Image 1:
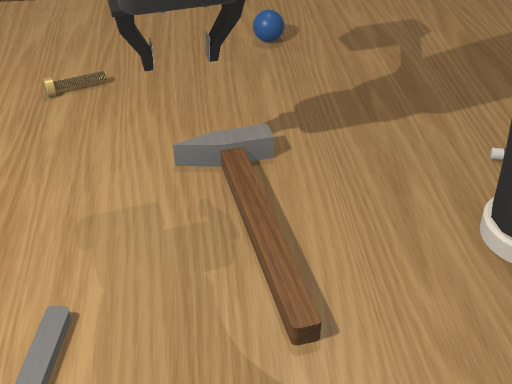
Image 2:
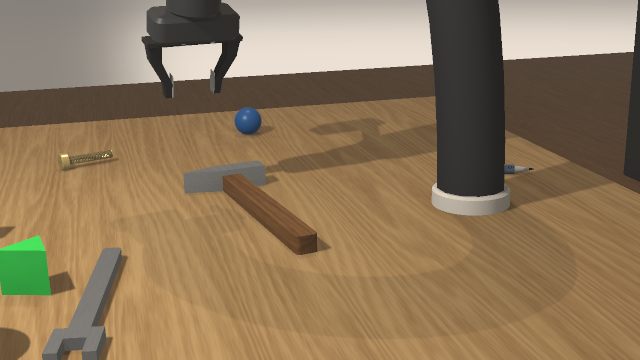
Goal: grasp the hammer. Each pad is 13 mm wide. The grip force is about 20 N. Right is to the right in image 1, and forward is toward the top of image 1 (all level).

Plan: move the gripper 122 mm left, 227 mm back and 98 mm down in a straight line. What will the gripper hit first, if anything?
The triangular plastic block
